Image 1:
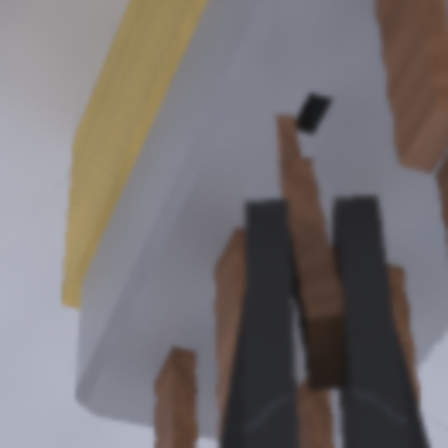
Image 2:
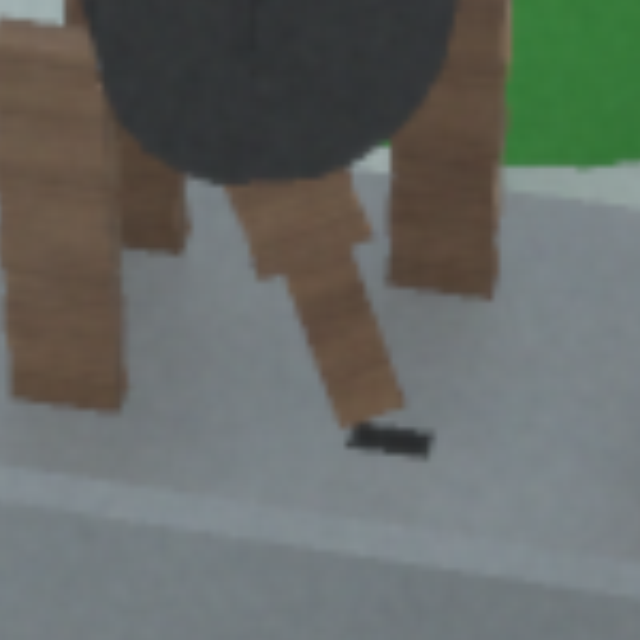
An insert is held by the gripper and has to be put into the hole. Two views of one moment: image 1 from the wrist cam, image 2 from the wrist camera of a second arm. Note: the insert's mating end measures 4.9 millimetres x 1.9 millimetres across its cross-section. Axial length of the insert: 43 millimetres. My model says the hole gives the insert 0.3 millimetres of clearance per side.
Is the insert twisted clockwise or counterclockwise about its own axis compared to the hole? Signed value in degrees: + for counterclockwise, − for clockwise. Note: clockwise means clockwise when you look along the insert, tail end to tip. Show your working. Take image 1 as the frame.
Across its tip, its midline runs from (276, 134) to (293, 132)
Matched to the hole, that would run from (277, 131) to (293, 136)
So it's rolled about 23° counterclockwise
So: 23

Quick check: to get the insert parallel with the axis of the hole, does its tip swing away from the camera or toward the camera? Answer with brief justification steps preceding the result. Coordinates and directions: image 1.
If it were straight, the insert would be seen about 43° from end-on
It's seen about 26° from end-on
Its tail end leans 43 - 26 = 17° toward the camera, so its tip points away from the camera
So: Toward

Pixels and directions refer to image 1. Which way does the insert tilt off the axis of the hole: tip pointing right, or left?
Left

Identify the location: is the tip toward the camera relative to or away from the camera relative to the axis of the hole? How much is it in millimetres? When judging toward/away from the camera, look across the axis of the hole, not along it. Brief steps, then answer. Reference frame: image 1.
Image 1: tip at (285, 133), hole at (311, 114)
Image 2: tip at (370, 410), hole at (390, 440)
Let g be the gap along the axis, d the offset away from image 1's camera, and s the offset to the right in image 1
s ≈ -3.1 mm
In image 1 it looks 1.9 mm out along the axis: 0.67 g + 0.74 d + 0.01 s = 1.9
In image 2 it looks -1.5 mm across the axis (right is positive): 0.97 d - 0.26 s = -1.5
Solving: g = 5.5 mm, d = -2.4 mm
So: 2.4 mm toward
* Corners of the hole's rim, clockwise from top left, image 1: (310, 93), (331, 99), (312, 134), (291, 128)
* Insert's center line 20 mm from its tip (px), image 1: (301, 220)
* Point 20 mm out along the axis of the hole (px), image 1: (323, 242)
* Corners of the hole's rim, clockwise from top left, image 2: (356, 423), (432, 434), (425, 457), (349, 445)
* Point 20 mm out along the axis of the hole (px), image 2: (398, 203)
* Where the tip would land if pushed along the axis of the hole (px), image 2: (369, 472)
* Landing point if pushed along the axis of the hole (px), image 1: (282, 100)

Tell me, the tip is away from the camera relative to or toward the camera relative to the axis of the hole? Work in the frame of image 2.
Toward

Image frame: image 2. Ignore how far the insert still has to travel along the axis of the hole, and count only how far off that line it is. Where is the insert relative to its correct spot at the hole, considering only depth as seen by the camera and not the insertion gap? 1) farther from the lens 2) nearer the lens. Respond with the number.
2
